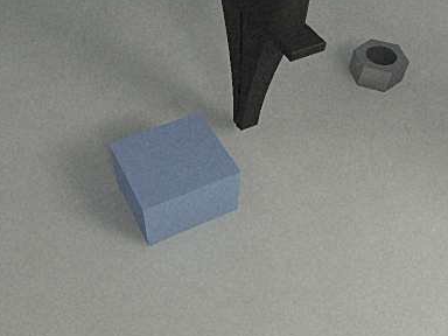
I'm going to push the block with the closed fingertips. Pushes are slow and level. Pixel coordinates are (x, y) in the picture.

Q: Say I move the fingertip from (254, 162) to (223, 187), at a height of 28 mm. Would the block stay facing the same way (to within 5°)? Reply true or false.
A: false
